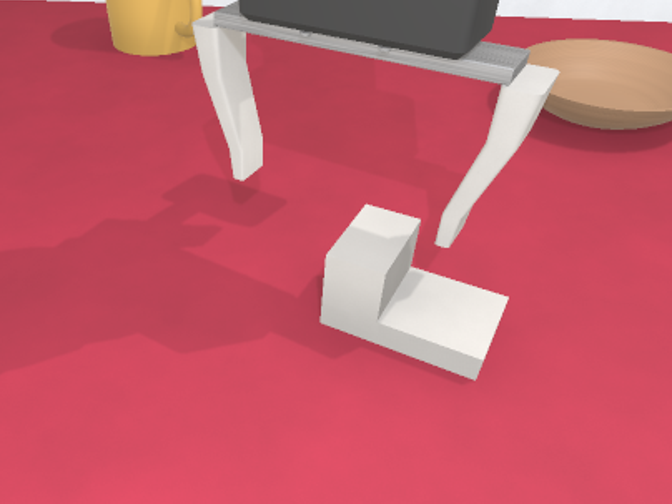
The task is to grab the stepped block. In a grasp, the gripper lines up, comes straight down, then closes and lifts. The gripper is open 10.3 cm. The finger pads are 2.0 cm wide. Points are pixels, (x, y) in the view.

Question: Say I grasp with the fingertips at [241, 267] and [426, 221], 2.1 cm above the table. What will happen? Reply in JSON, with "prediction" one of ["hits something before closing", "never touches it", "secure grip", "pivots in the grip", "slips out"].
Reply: {"prediction": "slips out"}
